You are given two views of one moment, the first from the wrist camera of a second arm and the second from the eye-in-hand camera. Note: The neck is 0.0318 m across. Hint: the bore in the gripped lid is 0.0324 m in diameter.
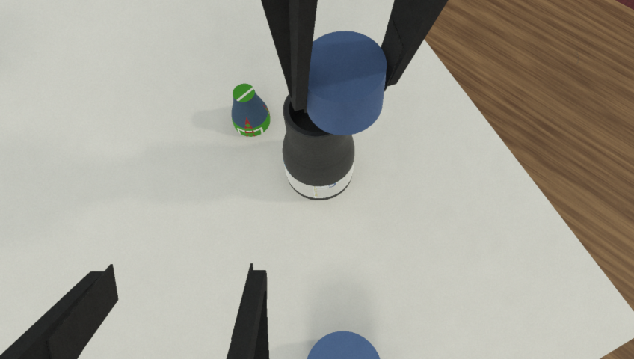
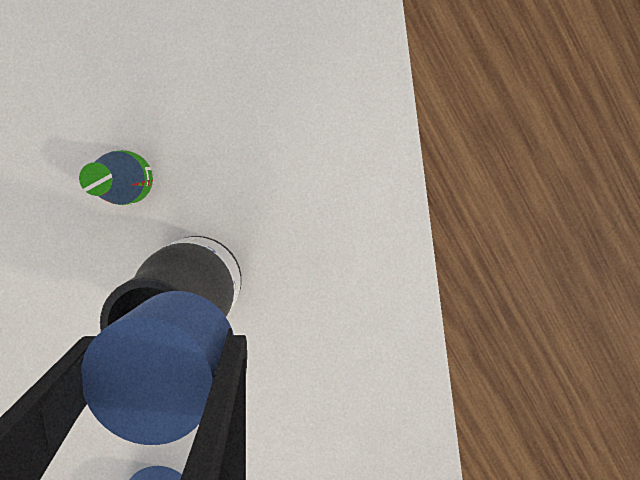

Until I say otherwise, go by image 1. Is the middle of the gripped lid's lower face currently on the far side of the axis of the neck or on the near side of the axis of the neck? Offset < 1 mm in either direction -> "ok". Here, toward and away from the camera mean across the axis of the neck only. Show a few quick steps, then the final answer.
Image 1: leading end at (344, 101), neck at (316, 108)
Image 2: leading end at (180, 345), neck at (147, 326)
Let g be the gap along the axis, d the offset away from image 1's camera, and s the offset to the right in image 1
s ≈ 12.9 mm
In image 1 it looks 2.1 mm out along the axis: 0.55 g + 0.84 d - 0.05 s = 2.1
In image 2 it looks -2.9 mm out along the axis: 0.45 g - 0.78 d - 0.44 s = -2.9
Solving: g = 5.5 mm, d = -0.4 mm
Final answer: ok
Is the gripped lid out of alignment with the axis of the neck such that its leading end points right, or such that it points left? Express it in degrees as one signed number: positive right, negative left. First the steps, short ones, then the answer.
Leading end at (344, 101)
20 mm back along its center line: (343, 75)
If it were straight, that would be at (345, 74)
The difference has a component of 2.5 px left
At about 2.4 px/mm, that's 2.5 / 2.4 = 1.0 mm
Its rear end leans asin(1.0 / 20) = 3° that way, so its leading end points right
Final answer: 3
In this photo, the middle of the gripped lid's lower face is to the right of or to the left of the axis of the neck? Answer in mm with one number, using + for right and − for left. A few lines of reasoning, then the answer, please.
Leading end at (344, 101), neck at (316, 108)
Gap along the axis ≈ 5.5 mm
Pushed straight on, it lands at (343, 108)
Its miss has a component of 27.4 px right
Scale that way ≈ 2.13 px/mm
Offset = 27.4 / 2.13 = 12.9 mm
Final answer: 12.9
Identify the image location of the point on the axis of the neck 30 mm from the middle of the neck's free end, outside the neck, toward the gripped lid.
(314, 67)
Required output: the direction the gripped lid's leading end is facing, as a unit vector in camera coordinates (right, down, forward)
[0.08, 0.39, 0.92]
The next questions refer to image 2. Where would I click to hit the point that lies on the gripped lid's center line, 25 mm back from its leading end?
(149, 379)
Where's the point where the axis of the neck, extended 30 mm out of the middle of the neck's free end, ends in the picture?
(108, 363)
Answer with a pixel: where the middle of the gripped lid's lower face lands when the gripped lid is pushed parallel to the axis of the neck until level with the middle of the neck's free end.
(185, 339)
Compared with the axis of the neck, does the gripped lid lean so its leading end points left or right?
Right
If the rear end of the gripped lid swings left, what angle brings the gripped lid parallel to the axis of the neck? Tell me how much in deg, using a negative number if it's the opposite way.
-3
